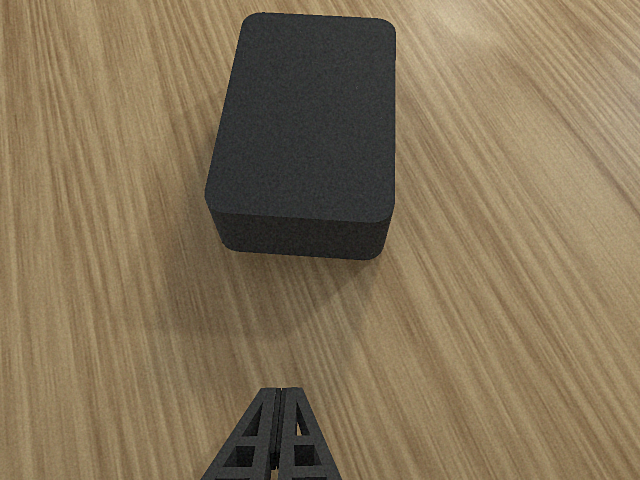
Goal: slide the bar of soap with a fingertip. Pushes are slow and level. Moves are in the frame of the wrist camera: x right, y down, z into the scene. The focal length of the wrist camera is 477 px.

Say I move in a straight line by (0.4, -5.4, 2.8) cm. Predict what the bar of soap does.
It slides along with almost no turn.
